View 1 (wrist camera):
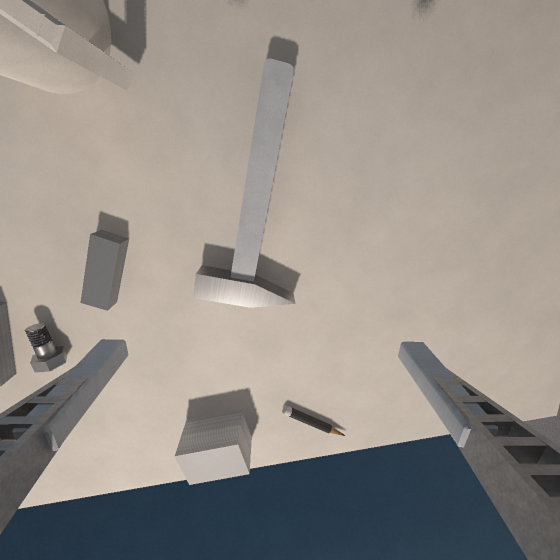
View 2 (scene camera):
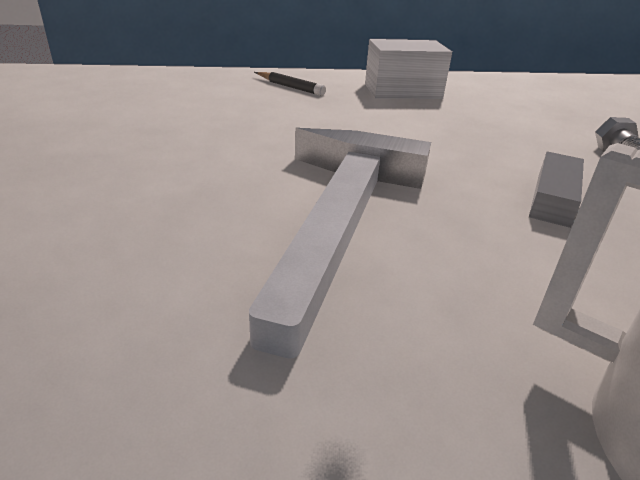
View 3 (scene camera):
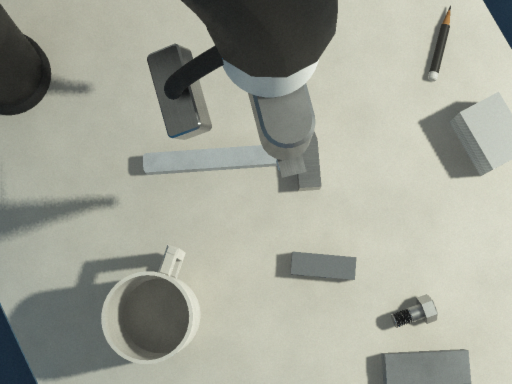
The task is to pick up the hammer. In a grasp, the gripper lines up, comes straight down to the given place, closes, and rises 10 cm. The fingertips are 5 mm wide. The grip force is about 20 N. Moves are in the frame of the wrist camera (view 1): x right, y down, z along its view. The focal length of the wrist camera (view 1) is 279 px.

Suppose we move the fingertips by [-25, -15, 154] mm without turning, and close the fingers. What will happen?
It's held firmly, and lifts cleanly.

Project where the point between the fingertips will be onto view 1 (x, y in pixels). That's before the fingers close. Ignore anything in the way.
[247, 291]

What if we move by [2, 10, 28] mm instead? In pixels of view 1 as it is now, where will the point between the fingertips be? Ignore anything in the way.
[273, 355]

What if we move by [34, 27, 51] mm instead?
[331, 374]

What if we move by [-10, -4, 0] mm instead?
[239, 338]

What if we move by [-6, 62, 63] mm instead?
[260, 426]
